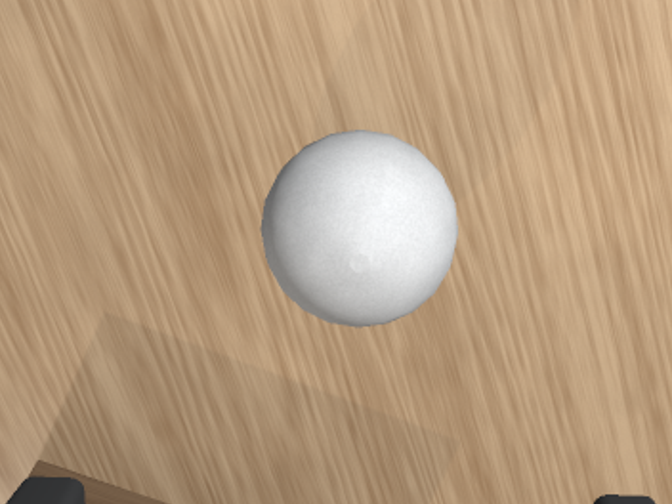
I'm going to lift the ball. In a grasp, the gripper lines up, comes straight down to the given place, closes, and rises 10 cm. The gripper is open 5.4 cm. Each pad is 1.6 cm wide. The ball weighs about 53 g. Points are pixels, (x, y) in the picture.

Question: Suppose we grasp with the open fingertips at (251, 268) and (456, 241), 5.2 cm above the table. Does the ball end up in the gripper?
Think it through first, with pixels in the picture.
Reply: Way in: clear.
The fingers overlap it by 0.4 cm from their tips.
They meet a corner or a slope.
That's too steep for friction to hold.
Answer: No.
